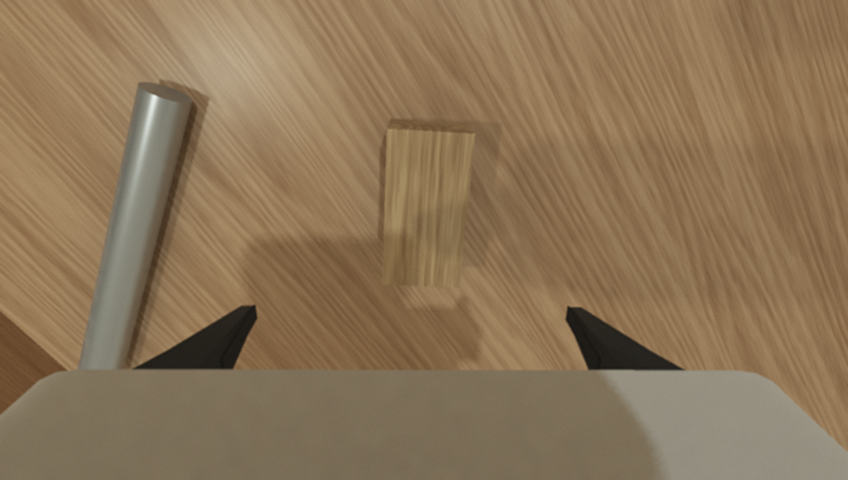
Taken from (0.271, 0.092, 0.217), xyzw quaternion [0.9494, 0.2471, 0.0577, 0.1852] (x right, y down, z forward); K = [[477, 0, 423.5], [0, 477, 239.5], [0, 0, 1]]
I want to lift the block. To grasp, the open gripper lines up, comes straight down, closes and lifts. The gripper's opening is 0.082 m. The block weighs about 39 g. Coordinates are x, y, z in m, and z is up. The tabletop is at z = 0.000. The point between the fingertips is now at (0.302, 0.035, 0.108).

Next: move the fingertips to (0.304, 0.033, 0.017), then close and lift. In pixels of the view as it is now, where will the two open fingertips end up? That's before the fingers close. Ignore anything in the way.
(322, 209) and (507, 211)

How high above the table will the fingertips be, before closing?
0.017 m

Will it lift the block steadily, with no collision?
Yes

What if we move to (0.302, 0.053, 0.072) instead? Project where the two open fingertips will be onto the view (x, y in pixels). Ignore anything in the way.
(312, 210) and (566, 212)

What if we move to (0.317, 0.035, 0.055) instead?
(337, 254) and (556, 255)

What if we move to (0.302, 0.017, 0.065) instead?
(274, 287) and (503, 288)

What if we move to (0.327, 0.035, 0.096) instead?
(348, 325) and (621, 326)

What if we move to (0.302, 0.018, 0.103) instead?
(239, 346) and (526, 347)

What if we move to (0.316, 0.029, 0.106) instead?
(294, 345) and (589, 346)

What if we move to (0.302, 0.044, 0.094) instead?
(283, 262) and (570, 264)

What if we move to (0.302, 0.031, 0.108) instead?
(252, 321) and (559, 322)
